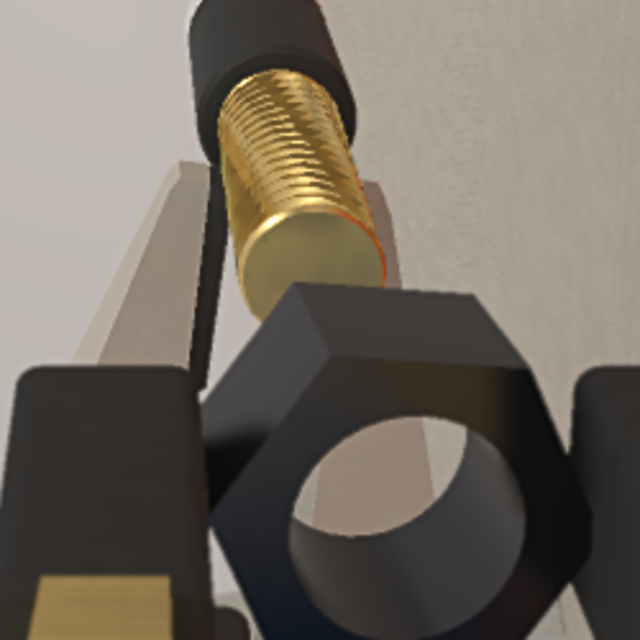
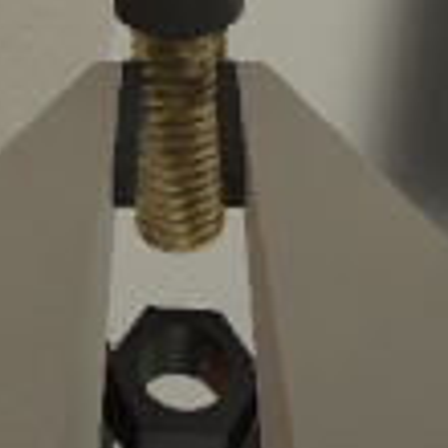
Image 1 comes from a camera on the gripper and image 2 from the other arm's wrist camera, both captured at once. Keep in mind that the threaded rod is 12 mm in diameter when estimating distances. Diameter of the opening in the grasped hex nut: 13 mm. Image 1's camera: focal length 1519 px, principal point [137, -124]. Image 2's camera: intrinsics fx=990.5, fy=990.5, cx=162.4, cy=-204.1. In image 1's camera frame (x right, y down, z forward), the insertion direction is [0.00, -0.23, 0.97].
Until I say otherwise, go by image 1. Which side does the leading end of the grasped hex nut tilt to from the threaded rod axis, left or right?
left

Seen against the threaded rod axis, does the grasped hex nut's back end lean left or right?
right

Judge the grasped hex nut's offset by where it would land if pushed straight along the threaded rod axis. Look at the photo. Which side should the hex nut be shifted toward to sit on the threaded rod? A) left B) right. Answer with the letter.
A

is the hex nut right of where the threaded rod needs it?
yes

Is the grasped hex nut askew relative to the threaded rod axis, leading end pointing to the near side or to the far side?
far side

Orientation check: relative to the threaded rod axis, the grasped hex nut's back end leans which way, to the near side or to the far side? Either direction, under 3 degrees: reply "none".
near side

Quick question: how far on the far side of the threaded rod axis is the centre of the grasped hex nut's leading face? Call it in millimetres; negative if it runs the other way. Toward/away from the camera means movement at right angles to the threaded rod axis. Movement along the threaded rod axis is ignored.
-2.9

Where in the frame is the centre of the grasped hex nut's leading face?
[362, 436]

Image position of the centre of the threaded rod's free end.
[312, 276]

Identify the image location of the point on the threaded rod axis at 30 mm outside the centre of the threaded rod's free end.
[370, 524]

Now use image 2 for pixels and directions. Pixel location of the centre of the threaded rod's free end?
[180, 224]

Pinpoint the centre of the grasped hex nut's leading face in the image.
[184, 365]

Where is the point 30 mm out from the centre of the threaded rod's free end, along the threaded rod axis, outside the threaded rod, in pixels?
[182, 408]

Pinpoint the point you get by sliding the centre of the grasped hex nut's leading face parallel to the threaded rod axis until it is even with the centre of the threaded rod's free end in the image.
[182, 208]

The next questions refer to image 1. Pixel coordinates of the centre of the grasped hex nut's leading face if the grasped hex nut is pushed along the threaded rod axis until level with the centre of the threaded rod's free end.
[314, 241]

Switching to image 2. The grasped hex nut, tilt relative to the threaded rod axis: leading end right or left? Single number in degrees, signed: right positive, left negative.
+5.0

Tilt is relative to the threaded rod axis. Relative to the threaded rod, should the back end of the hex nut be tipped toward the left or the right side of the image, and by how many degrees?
Toward the right side, 5.0 degrees
